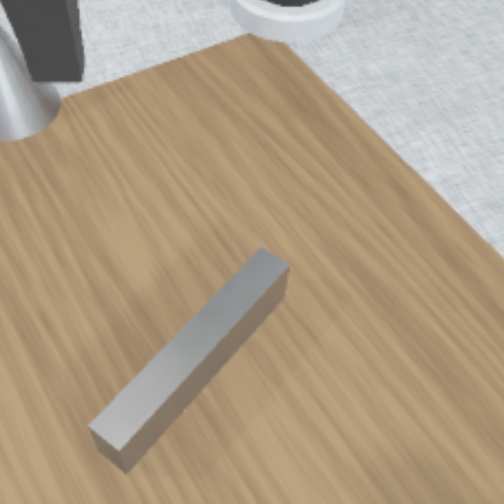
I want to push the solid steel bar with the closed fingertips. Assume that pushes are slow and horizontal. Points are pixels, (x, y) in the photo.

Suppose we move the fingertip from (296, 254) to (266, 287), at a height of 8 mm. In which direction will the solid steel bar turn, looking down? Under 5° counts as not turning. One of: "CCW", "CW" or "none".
none
